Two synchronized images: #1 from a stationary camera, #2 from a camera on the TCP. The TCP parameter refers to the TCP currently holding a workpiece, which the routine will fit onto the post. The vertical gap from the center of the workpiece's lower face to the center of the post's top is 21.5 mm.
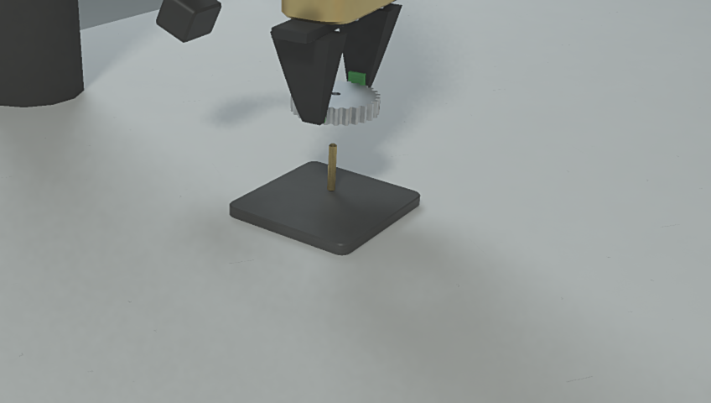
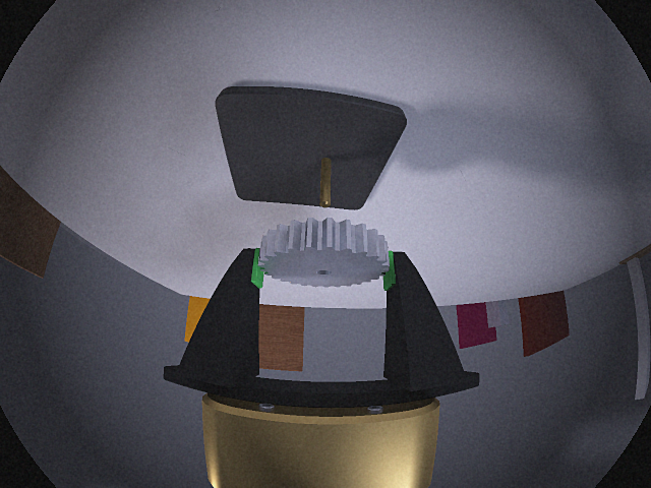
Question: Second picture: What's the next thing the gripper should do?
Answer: It's lined up and straight, so slide it straight on.
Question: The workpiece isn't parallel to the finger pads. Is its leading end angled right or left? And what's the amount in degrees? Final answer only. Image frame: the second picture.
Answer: 0°
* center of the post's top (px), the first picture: (333, 144)
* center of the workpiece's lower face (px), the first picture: (335, 110)
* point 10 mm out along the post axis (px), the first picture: (333, 128)
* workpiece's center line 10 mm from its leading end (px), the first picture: (335, 93)
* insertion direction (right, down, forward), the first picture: [-0.05, 0.90, 0.43]
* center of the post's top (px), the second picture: (325, 206)
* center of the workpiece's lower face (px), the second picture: (324, 249)
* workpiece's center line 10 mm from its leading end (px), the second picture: (323, 272)
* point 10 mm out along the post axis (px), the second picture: (324, 225)
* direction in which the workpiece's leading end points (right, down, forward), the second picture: [0.02, -0.91, 0.41]
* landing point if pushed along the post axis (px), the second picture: (325, 206)
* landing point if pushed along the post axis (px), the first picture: (333, 144)
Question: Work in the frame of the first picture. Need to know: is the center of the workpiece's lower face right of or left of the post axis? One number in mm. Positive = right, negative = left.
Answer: +0.3
